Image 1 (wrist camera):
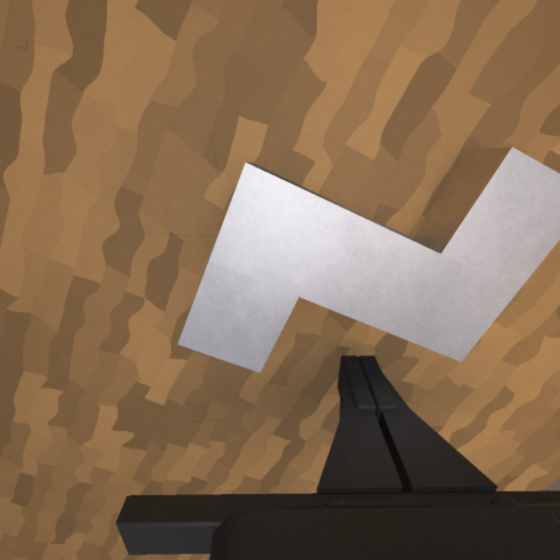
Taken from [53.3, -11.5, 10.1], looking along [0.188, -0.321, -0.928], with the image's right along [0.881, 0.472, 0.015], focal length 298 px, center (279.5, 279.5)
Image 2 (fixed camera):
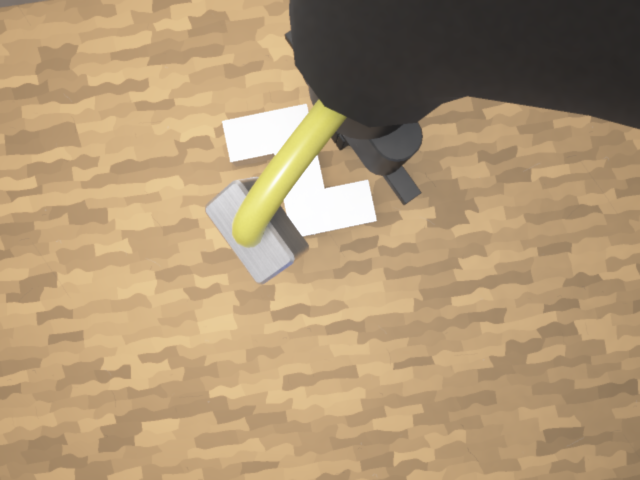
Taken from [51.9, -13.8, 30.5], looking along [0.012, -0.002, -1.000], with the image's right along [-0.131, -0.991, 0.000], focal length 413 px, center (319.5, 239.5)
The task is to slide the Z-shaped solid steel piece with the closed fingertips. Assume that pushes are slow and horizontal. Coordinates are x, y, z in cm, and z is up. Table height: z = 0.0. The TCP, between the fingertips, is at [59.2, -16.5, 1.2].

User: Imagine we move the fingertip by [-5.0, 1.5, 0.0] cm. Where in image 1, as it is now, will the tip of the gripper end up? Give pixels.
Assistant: [251, 278]

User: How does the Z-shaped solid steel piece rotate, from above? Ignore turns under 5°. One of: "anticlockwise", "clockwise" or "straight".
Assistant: clockwise
